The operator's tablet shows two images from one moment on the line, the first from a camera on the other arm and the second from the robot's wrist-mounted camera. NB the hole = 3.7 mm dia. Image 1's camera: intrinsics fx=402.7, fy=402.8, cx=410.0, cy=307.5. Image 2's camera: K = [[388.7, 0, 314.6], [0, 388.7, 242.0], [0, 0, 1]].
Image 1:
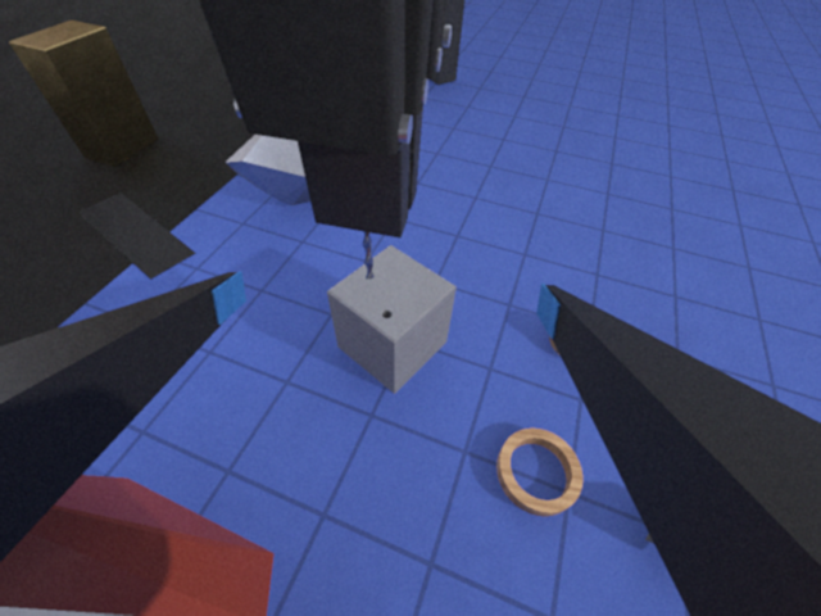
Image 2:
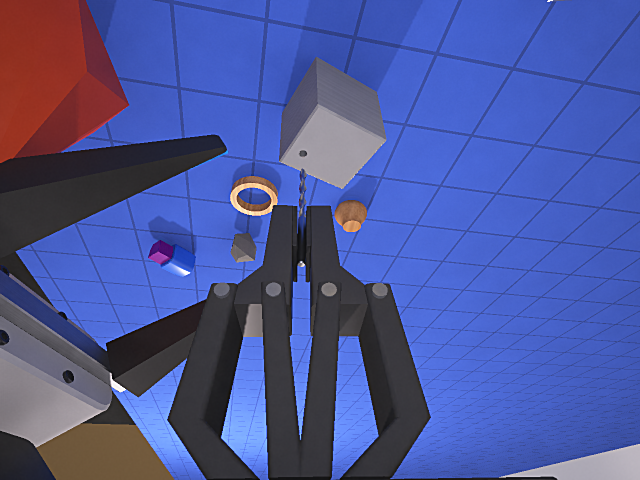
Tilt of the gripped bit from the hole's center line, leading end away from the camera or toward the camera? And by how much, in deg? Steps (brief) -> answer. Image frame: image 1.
If it were straight, the gripped bit would be seen about 43° from end-on
It's seen about 42° from end-on
Its tail end leans 43 - 42 = 1° toward the camera, so its leading end points away from the camera
Final answer: away, 1°

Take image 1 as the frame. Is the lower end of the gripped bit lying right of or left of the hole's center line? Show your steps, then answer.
Leading end at (369, 277), hole at (386, 314)
Gap along the axis ≈ 18.1 mm
Pushed straight in, it lands at (372, 310)
Its miss has a component of 14.7 px left
Scale that way ≈ 2.69 px/mm
Offset = 14.7 / 2.69 = 5.5 mm
Final answer: left

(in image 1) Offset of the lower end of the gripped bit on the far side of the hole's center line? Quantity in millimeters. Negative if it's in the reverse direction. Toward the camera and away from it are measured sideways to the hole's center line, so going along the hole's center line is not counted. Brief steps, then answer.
Image 1: leading end at (369, 277), hole at (386, 314)
Image 2: leading end at (303, 171), hole at (303, 153)
Let g be the gap along the axis, d the offset away from image 1's camera, and s the offset to the right in image 1
s ≈ -5.5 mm
In image 1 it looks 12.5 mm out along the axis: 0.61 g + 0.79 d + 0.02 s = 12.5
In image 2 it looks 7.1 mm out along the axis: 0.64 g - 0.22 d + 0.74 s = 7.1
Solving: g = 18.1 mm, d = 2.0 mm
Final answer: 2.0

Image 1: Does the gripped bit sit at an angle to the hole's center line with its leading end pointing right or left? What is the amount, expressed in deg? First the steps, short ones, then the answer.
Leading end at (369, 277)
20 mm back along its center line: (366, 232)
If it were straight, that would be at (366, 231)
The difference has a component of 0.3 px left
At about 3.36 px/mm, that's 0.3 / 3.36 = 0.1 mm
Its tail end leans asin(0.1 / 20) = 0° that way
Final answer: 0°
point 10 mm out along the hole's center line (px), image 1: (386, 296)
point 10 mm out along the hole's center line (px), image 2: (302, 168)
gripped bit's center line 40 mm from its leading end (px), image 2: (301, 246)
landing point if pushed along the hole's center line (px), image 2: (303, 143)
